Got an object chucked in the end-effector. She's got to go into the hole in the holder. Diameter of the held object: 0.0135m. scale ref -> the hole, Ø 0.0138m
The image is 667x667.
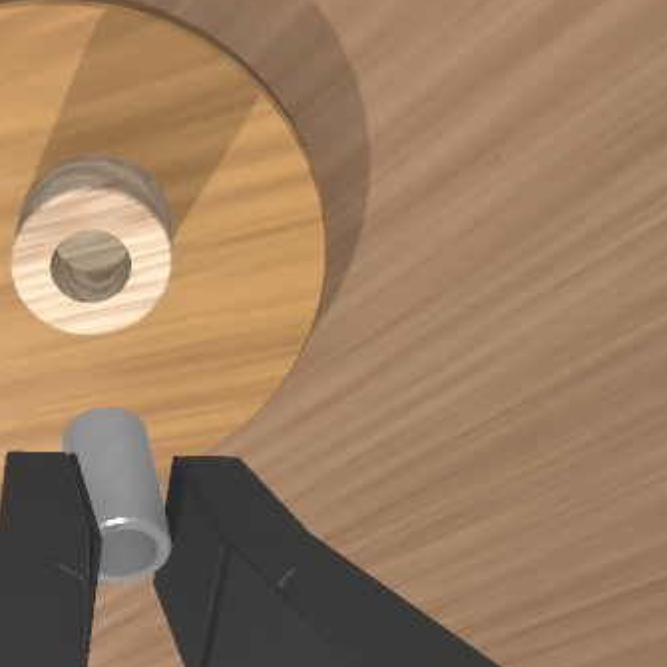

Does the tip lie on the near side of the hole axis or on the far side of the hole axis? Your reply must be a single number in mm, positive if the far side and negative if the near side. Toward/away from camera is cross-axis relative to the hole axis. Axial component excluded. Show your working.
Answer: Tip at x=103, y=439, hole at x=90, y=267
Gap along the axis ≈ 29.0 mm
Pushed straight in, it lands at x=108, y=336
Its miss has a component of 67.9 px to the far side
Scale that way ≈ 5.01 px/mm
Offset = 67.9 / 5.01 = 13.6 mm
Final answer: 13.6
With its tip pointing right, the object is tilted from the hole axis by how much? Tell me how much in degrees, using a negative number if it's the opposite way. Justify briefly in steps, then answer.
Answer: Tip at x=103, y=439
20 mm back along its center line: x=119, y=533
If it were straight, that would be at x=99, y=532
The difference has a component of 20.0 px right
At about 7.18 px/mm, that's 20.0 / 7.18 = 2.8 mm
Its back end leans asin(2.8 / 20) = 8° that way, so its tip points left
Final answer: -8
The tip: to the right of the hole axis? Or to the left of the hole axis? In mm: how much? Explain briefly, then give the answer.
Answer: Tip at x=103, y=439, hole at x=90, y=267
Gap along the axis ≈ 29.0 mm
Pushed straight in, it lands at x=108, y=336
Its miss has a component of 22.4 px right
Scale that way ≈ 5.73 px/mm
Offset = 22.4 / 5.73 = 3.9 mm
Final answer: right, 3.9 mm
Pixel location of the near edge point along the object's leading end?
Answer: x=106, y=406
